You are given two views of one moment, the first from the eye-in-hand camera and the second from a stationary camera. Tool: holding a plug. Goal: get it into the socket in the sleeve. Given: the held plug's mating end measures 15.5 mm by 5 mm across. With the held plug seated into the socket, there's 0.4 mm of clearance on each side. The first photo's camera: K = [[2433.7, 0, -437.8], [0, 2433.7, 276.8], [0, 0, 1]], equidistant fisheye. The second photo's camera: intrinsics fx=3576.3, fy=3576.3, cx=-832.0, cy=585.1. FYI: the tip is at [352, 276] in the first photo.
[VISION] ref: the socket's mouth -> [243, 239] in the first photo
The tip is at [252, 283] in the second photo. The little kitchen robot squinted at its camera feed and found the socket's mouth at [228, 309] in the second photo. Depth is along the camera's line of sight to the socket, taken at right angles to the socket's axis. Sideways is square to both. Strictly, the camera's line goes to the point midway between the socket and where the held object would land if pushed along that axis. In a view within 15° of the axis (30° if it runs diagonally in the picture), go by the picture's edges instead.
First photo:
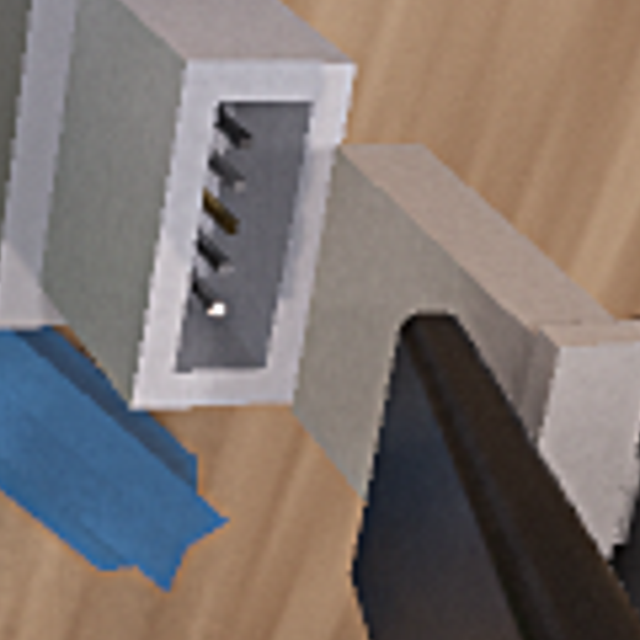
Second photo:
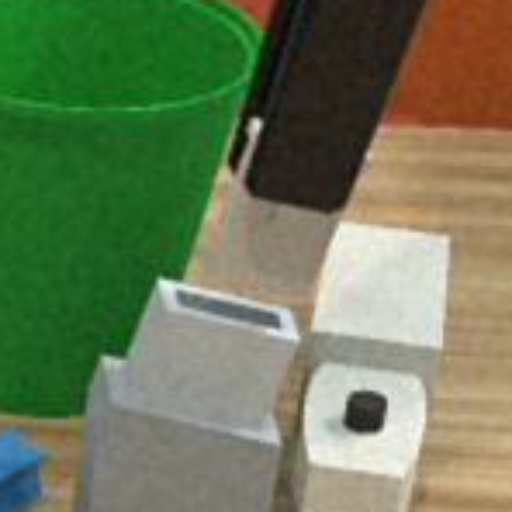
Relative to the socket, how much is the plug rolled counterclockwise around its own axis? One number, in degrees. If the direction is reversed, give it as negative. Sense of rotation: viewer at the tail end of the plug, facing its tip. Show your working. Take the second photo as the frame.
Across its tip, its midline runs from [202, 272] to [303, 294]
Matched to the socket, that would run from [201, 271] to [303, 295]
So it's rolled about 2° counterclockwise
So: +2
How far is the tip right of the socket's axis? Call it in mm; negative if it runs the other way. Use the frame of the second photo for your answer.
+1.7
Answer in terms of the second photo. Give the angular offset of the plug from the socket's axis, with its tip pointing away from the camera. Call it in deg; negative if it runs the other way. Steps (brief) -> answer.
If it were straight, the plug would be seen about 67° from end-on
It's seen about 67° from end-on
Its tail end leans 67 - 67 = 0°
So: 0
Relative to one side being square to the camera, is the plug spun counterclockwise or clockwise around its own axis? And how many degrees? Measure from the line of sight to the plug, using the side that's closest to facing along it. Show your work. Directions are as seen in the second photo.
Across its tip, its midline runs from [202, 272] to [303, 294]
Square to the camera, that would run from [202, 265] to [303, 301]
So it's rolled about 19° counterclockwise
So: counterclockwise, 19°
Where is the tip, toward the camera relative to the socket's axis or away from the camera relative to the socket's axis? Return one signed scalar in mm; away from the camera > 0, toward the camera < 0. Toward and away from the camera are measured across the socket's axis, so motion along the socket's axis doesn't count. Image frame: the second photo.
-3.1
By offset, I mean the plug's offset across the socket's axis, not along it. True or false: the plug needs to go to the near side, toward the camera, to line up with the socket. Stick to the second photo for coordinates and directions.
False
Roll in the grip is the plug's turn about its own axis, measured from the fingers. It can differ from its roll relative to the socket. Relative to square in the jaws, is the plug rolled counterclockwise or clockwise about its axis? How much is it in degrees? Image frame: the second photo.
0°
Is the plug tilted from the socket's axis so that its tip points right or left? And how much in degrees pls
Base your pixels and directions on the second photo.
right, 1°
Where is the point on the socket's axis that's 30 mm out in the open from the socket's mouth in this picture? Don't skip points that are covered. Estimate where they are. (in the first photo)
[500, 518]
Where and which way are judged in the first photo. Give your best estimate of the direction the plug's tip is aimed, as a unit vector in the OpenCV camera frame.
[-0.15, -0.44, 0.89]
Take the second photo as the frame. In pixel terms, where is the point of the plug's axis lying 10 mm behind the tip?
[276, 224]
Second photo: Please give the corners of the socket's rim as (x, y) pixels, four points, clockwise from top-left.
[174, 288], [278, 313], [283, 331], [178, 305]
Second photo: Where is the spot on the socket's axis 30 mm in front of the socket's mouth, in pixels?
[303, 133]
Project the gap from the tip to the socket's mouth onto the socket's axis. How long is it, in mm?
6.6 mm
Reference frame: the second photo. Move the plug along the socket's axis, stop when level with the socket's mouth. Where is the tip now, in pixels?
[236, 321]
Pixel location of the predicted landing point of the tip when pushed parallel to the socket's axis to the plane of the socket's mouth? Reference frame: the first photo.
[301, 225]
